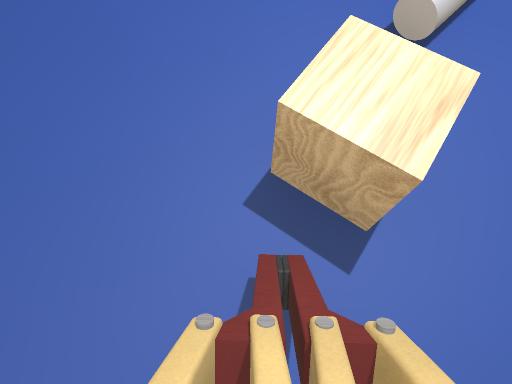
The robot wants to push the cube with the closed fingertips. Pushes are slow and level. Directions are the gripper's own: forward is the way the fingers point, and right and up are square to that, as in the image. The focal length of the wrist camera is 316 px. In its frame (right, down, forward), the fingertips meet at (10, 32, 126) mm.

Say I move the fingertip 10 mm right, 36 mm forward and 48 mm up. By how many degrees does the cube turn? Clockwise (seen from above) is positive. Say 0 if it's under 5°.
22

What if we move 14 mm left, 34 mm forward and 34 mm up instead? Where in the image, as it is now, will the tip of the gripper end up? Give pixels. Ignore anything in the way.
(249, 175)

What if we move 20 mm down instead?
(278, 316)
